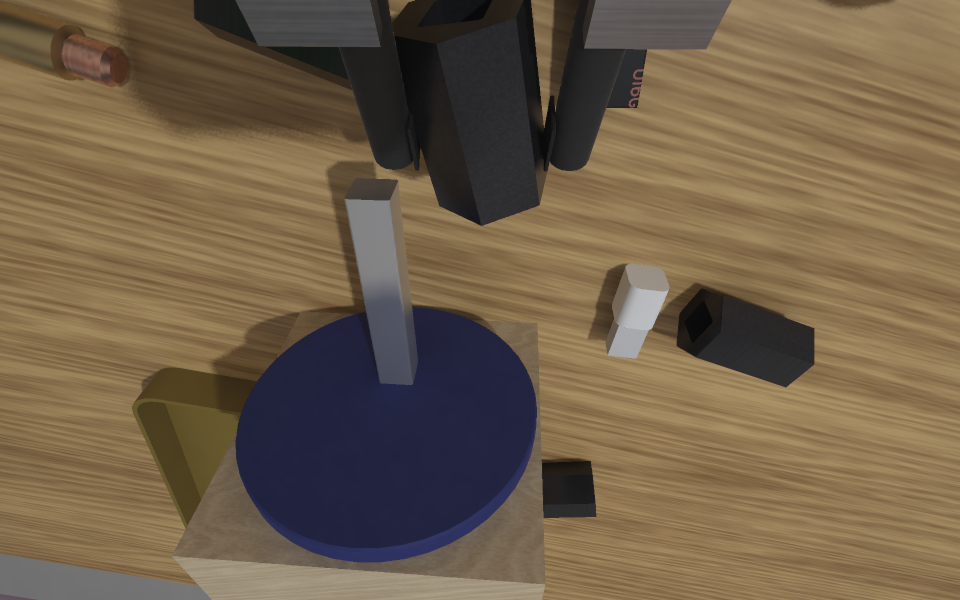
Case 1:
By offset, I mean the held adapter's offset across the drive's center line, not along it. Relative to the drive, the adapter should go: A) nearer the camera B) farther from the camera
B
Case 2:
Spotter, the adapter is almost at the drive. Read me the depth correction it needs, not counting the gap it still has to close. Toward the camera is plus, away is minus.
-13.0 mm
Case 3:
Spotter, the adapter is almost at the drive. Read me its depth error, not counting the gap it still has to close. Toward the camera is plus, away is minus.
+13.0 mm
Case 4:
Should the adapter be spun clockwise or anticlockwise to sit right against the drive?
anticlockwise
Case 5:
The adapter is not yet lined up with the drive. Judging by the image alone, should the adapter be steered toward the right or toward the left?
Toward the left
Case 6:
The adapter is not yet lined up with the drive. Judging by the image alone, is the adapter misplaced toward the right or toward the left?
Toward the right
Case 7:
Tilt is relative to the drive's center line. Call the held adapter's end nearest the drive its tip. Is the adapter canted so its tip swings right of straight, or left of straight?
Right
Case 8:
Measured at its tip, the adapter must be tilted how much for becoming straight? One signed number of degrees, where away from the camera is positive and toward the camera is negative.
-8°
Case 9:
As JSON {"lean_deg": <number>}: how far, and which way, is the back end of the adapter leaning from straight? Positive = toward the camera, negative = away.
{"lean_deg": 8}
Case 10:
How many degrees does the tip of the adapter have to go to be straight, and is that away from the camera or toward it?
8°, toward the camera
